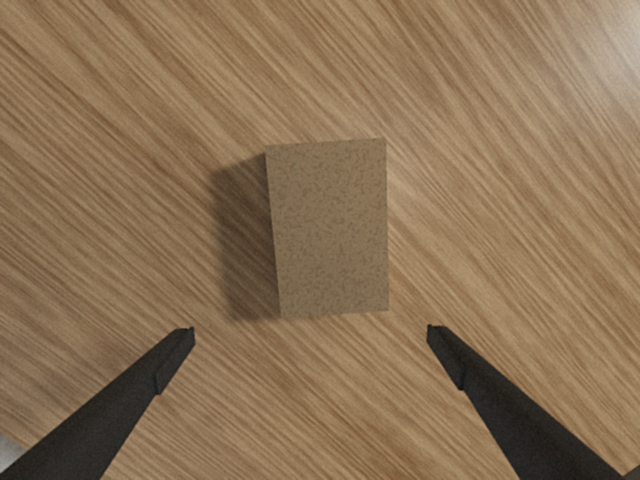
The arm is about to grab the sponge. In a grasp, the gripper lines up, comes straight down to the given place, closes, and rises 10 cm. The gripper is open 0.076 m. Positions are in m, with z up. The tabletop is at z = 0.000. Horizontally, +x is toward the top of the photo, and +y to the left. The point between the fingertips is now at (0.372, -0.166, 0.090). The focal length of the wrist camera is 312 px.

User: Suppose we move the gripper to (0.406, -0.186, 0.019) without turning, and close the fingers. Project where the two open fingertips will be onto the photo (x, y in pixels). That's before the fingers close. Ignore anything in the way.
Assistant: (278, 206) and (421, 206)

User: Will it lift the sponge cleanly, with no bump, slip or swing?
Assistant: No
